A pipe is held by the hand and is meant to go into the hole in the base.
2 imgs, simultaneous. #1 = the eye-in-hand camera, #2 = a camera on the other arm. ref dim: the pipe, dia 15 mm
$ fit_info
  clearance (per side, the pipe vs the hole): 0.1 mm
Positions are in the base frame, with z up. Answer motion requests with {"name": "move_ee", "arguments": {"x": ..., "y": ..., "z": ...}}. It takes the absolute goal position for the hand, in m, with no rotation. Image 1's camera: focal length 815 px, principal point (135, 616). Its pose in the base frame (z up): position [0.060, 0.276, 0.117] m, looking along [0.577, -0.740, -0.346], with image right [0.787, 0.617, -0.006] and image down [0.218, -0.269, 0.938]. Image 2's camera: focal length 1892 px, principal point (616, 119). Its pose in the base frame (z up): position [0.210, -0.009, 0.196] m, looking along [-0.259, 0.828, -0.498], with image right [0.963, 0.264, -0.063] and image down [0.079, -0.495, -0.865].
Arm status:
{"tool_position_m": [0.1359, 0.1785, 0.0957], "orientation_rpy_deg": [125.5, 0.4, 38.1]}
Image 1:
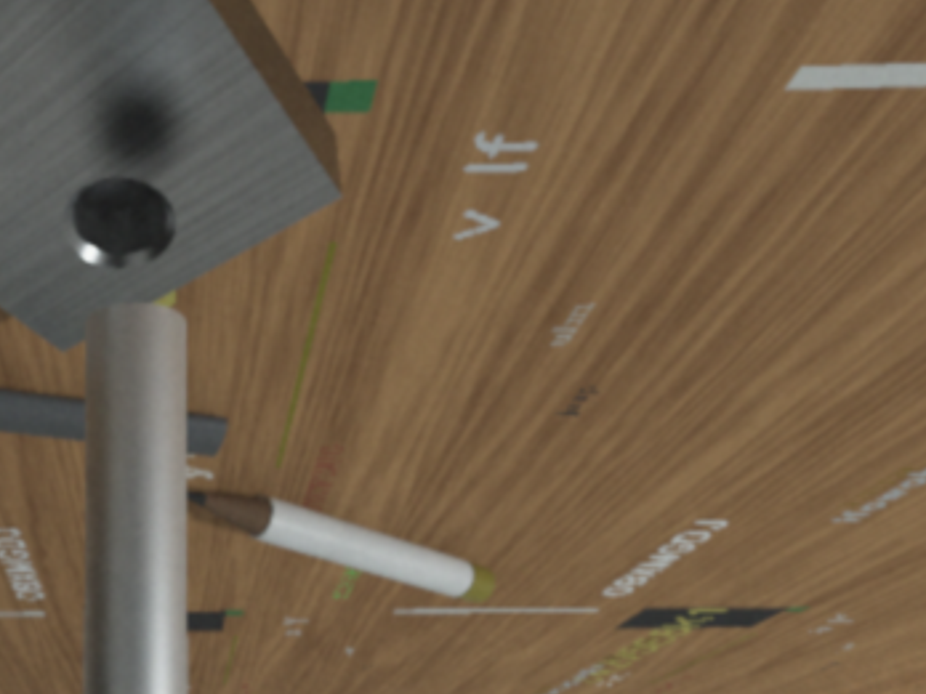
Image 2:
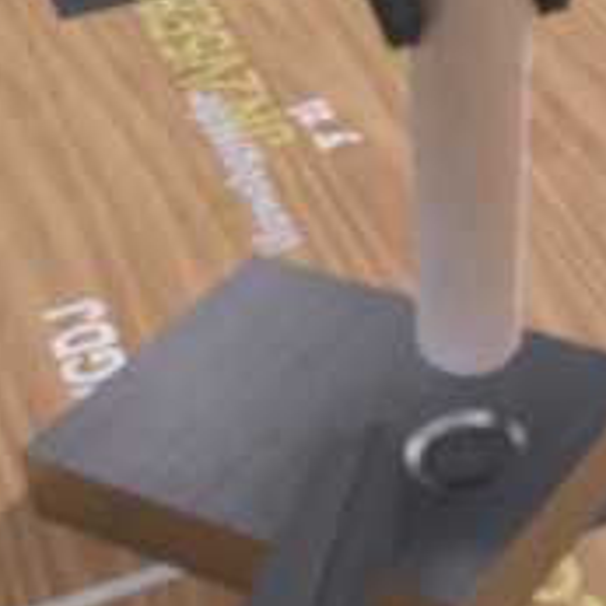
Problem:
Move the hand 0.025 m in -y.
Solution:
{"name": "move_ee", "arguments": {"x": 0.1359, "y": 0.1535, "z": 0.0957}}

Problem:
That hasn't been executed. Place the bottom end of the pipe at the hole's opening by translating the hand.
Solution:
{"name": "move_ee", "arguments": {"x": 0.1343, "y": 0.1762, "z": 0.0756}}
